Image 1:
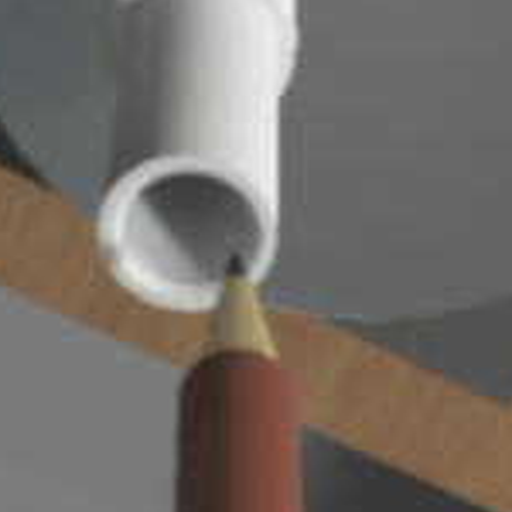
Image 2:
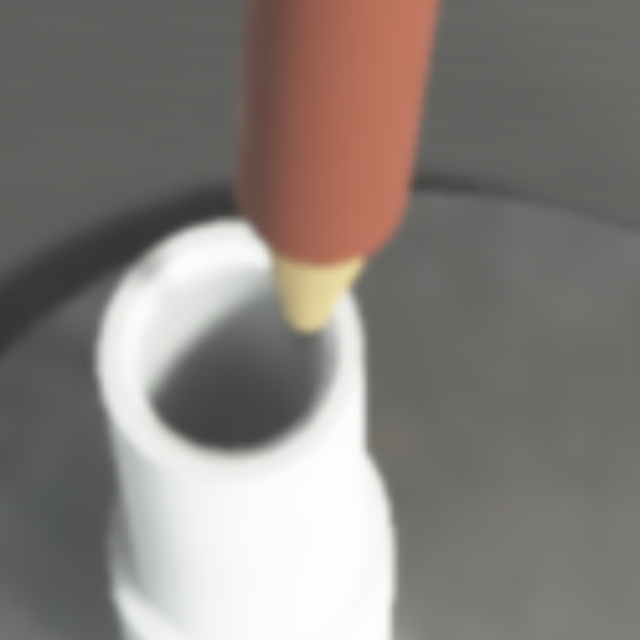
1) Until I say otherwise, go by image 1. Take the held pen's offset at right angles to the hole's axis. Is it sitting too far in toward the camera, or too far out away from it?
Too far in toward the camera
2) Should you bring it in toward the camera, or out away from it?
Out away from it
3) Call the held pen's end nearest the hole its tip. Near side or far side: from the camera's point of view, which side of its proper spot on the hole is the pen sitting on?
Near side
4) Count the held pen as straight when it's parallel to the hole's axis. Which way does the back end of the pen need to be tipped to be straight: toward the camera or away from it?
The back end needs to be tipped away from the camera.
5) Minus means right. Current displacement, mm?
-5 mm
